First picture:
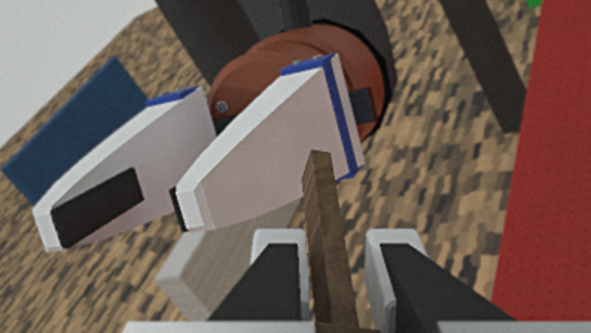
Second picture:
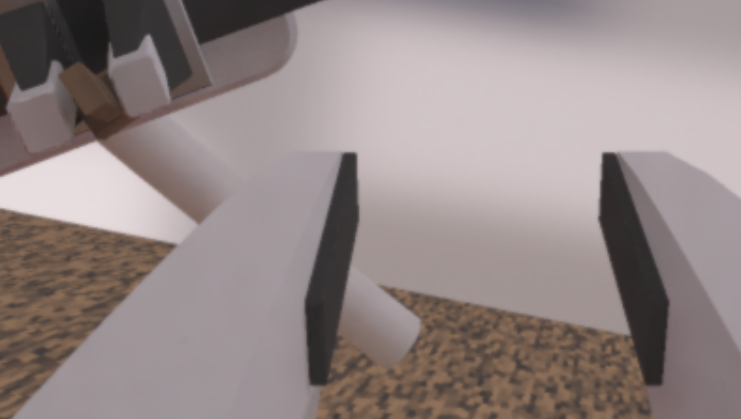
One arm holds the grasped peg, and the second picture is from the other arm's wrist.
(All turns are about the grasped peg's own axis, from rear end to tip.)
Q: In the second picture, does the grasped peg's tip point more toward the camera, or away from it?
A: toward
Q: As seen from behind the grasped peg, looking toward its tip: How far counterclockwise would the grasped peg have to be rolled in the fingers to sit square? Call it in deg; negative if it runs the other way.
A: 14
